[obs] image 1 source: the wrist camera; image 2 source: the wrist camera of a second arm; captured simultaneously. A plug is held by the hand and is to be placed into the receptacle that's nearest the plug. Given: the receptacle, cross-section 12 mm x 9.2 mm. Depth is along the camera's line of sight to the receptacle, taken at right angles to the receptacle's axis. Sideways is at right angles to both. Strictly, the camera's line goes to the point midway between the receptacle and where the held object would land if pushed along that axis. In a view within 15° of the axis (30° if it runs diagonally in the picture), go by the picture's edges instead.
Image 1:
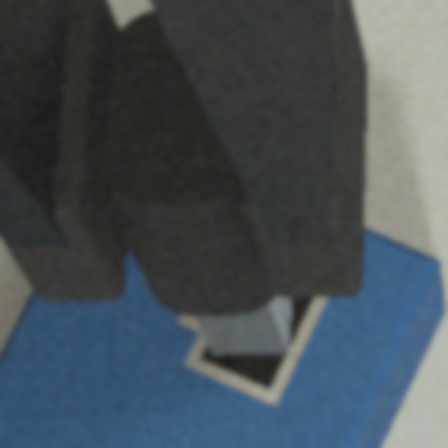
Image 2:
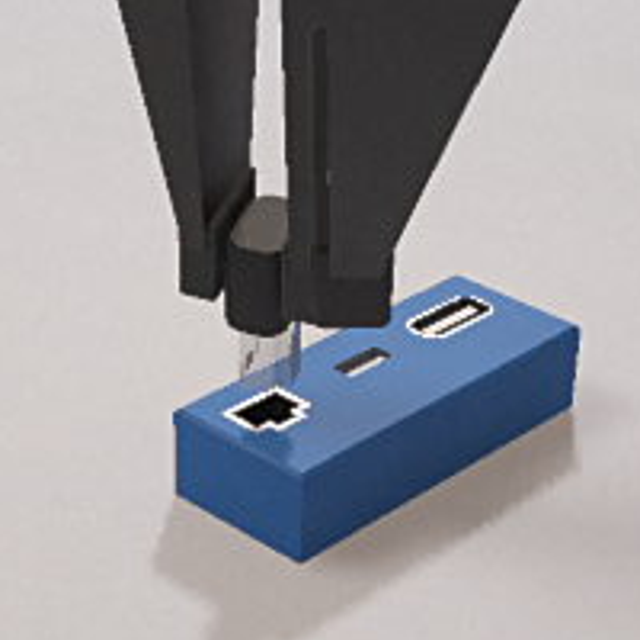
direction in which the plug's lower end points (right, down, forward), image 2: [-0.03, 0.70, 0.71]
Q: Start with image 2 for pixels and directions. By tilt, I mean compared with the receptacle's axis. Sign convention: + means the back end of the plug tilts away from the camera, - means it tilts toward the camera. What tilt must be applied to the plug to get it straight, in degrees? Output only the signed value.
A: +10
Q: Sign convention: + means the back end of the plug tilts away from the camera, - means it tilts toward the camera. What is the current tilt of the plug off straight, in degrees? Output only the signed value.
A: -10
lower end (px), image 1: [254, 293]
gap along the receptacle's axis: 7.5 mm
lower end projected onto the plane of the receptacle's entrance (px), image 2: [266, 409]
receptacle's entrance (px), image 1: [263, 316]
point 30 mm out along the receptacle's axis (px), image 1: [216, 216]
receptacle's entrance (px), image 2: [266, 409]
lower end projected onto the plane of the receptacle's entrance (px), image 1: [264, 315]
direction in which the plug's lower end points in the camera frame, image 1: [0.01, 0.30, 0.95]
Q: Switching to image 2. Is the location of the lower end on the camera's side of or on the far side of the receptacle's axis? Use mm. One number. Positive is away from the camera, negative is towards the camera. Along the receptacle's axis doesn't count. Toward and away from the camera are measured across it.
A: 0.0
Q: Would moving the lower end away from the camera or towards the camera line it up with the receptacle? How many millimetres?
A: 0.0 mm
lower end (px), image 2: [266, 373]
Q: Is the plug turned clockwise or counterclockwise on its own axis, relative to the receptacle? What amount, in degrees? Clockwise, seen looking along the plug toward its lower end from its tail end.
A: counterclockwise, 25 deg
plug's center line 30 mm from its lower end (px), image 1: [182, 119]
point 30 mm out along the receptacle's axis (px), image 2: [268, 258]
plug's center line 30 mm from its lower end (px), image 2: [268, 234]
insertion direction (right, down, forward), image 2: [-0.03, 0.82, 0.58]
